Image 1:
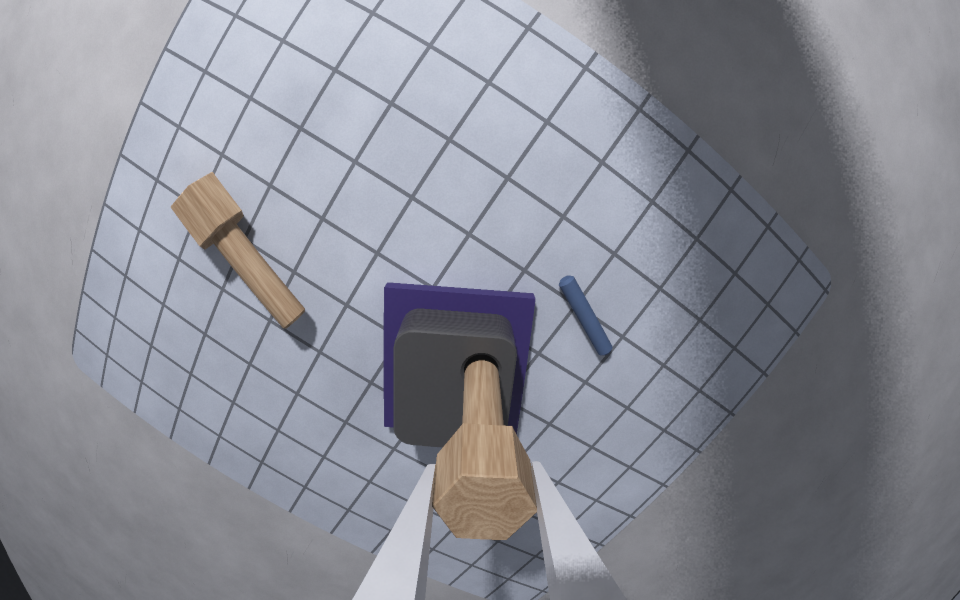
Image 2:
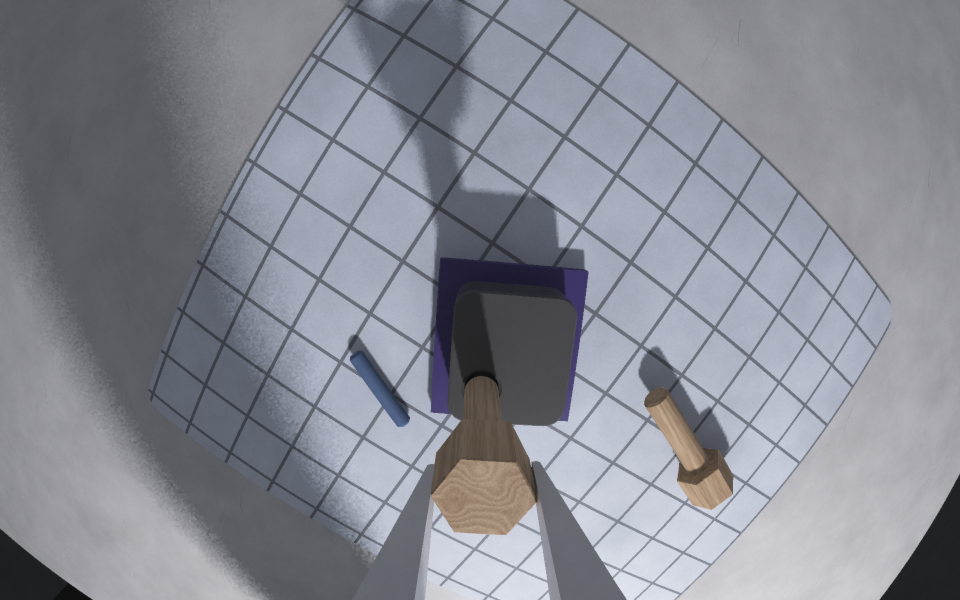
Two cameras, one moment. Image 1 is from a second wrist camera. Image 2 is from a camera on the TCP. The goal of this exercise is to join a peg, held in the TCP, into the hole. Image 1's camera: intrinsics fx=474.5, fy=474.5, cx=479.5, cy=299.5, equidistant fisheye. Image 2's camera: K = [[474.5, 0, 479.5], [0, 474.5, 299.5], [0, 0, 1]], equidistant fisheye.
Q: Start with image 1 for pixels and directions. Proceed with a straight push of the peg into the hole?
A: Yes. It's lined up and straight, so push it straight in.
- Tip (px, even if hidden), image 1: (481, 374)
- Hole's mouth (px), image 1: (481, 371)
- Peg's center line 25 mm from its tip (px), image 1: (482, 405)
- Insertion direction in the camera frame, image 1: [-0.01, -0.33, 0.94]
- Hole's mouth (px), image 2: (481, 388)
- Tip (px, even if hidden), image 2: (481, 390)
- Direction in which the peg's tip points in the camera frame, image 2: [-0.01, -0.19, 0.98]
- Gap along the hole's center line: 2.6 mm
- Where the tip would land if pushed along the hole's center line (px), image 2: (481, 388)
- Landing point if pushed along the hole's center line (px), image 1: (481, 371)

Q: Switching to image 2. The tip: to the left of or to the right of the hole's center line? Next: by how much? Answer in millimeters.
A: Left, 0.1 mm
